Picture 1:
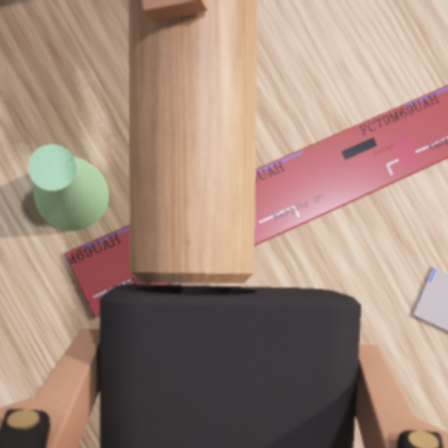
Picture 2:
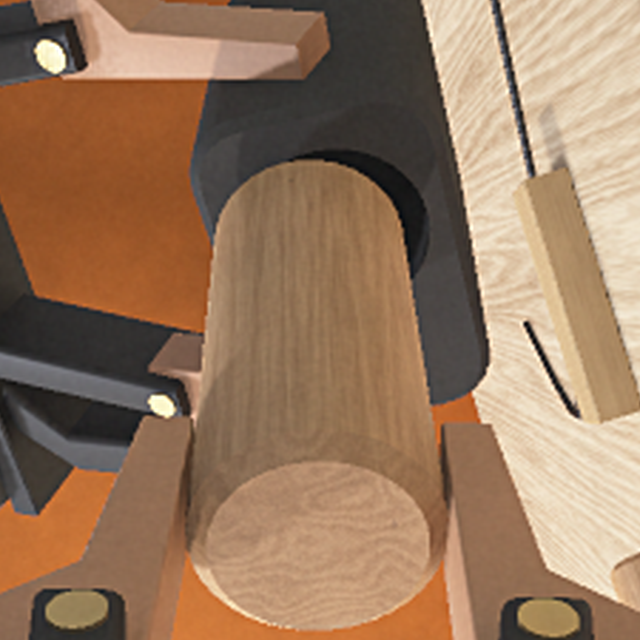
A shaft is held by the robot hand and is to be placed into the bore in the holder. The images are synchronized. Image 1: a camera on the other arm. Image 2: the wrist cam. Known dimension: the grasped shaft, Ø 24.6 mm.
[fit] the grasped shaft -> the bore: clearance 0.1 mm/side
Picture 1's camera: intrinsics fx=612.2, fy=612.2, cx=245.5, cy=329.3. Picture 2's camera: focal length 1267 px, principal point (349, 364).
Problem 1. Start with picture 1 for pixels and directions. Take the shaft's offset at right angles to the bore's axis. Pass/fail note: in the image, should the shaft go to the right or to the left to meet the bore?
To the right

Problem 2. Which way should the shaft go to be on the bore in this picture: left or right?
right

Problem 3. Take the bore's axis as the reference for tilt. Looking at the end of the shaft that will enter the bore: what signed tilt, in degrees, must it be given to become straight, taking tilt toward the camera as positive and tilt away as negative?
-2.3°

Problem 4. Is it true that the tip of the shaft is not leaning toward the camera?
No

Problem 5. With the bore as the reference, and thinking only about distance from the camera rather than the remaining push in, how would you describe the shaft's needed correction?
Further from the camera

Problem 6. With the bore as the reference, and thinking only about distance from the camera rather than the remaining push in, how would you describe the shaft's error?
Closer to the camera than the target
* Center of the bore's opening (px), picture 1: (197, 289)
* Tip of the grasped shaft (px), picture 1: (192, 282)
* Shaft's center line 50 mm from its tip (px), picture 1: (193, 21)
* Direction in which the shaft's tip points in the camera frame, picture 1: [-0.01, 1.00, 0.10]
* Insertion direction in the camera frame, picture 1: [-0.03, 0.99, 0.14]
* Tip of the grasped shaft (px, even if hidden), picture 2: (309, 239)
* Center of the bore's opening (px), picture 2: (336, 234)
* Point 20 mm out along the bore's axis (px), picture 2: (336, 315)
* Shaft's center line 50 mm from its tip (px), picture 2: (316, 478)
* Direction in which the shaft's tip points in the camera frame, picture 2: [-0.04, -0.55, 0.83]
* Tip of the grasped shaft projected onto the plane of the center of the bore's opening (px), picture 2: (309, 233)
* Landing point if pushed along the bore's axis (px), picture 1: (192, 291)
